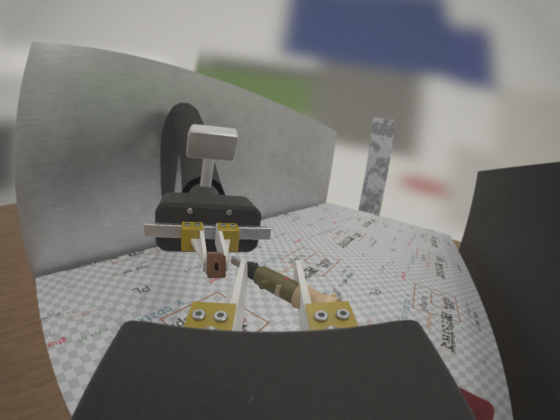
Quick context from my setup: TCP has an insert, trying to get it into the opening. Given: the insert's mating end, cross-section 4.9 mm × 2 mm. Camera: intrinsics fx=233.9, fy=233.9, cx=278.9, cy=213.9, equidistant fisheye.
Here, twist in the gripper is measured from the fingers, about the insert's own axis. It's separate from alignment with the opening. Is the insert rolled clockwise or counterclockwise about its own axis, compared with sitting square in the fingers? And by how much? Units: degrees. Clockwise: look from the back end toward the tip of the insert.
Unclear from this view: probably between 38 degrees clockwise and 8 degrees clockwise. A closer look or another angle would help.

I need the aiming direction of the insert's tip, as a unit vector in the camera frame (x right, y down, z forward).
[-0.73, -0.20, 0.65]

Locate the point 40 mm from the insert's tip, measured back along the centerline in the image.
(283,287)

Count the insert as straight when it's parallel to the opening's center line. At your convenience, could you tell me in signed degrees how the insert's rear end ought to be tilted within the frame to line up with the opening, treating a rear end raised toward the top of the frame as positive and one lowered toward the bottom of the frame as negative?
+14°

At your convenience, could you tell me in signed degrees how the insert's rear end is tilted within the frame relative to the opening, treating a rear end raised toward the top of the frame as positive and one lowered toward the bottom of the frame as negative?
-14°

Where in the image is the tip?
(232,259)

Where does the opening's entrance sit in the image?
(216,266)

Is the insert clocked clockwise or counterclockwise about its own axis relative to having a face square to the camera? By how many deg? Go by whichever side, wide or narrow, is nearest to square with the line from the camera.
Unclear from this view: probably between 13 degrees counterclockwise and 44 degrees counterclockwise. A closer look or another angle would help.

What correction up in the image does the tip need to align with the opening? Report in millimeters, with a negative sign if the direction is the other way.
-5

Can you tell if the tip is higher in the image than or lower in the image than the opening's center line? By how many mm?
Higher, 5 mm

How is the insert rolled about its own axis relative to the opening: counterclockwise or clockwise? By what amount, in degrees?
Hard to tell from this view: somewhere between 17 degrees clockwise and 14 degrees counterclockwise. I'd look again from closer, or from another side.
